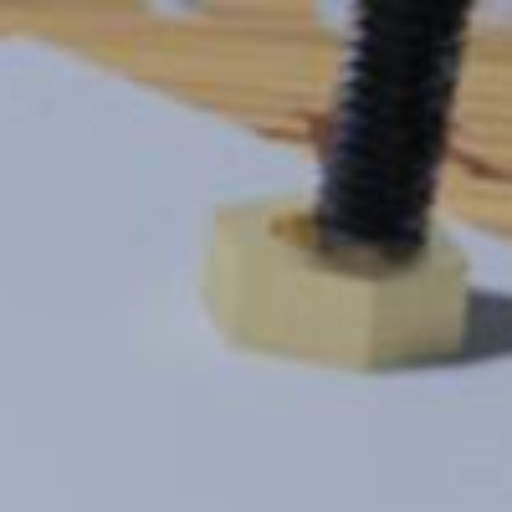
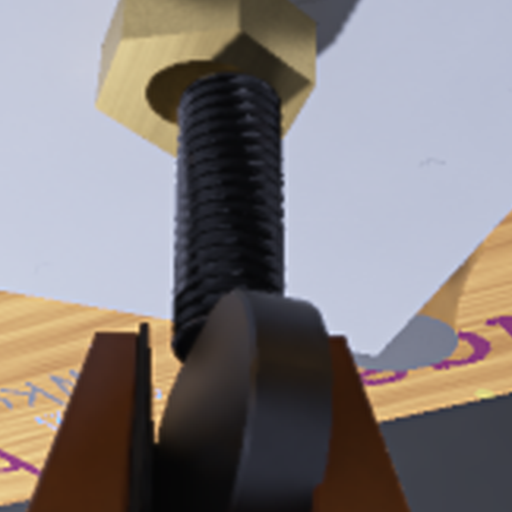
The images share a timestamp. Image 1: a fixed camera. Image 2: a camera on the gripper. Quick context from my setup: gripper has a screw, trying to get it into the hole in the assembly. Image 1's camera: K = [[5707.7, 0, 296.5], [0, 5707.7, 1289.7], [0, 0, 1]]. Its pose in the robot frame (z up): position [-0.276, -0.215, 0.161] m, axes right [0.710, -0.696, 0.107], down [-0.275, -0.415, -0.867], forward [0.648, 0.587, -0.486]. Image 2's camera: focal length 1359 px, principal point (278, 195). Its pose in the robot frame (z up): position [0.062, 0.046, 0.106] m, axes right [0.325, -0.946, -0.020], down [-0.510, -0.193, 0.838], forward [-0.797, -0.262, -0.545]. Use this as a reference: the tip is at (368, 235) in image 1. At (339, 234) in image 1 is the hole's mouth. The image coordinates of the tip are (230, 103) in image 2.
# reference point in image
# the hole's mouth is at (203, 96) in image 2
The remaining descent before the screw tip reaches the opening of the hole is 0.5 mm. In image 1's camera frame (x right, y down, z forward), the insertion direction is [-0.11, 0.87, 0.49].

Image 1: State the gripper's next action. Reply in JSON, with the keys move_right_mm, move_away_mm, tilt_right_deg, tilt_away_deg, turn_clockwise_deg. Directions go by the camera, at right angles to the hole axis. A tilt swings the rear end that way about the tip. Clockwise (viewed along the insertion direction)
{"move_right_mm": -1.8, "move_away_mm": 1.0, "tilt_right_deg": -4, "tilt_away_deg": -4, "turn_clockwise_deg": 0}
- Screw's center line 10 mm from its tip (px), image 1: (397, 82)
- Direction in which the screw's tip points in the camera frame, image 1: [-0.18, 0.89, 0.42]
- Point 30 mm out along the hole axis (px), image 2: (180, 467)
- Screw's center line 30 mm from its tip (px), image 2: (228, 458)
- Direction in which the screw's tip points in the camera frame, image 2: [-0.02, -0.79, 0.62]
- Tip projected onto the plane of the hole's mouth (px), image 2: (230, 98)
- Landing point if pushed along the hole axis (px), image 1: (367, 243)
